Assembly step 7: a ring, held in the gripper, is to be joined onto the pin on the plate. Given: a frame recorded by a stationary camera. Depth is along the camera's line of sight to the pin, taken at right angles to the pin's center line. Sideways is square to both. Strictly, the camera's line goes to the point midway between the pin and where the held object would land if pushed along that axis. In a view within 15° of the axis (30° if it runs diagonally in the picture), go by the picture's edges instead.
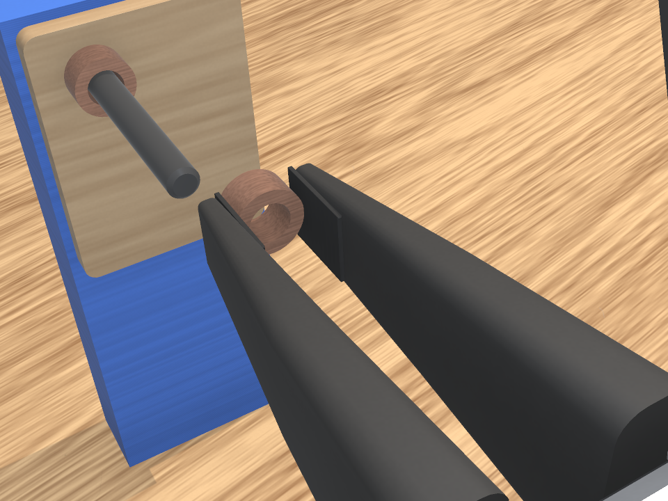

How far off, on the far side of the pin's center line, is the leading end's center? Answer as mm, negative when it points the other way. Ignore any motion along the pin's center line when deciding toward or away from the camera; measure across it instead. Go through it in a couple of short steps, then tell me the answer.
Leading end at (250, 201), pin at (185, 185)
Gap along the axis ≈ 9.0 mm
Pushed straight on, it lands at (233, 182)
Its miss has a component of 28.5 px to the far side
Scale that way ≈ 3.51 px/mm
Offset = 28.5 / 3.51 = 8.1 mm
Answer: 8.1
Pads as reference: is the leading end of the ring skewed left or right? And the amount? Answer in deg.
0°
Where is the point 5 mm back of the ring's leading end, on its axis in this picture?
(260, 212)
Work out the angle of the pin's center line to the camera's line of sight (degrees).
38
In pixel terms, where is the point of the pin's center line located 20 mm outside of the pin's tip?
(223, 231)
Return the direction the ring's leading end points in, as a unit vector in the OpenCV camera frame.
[-0.50, -0.53, 0.69]
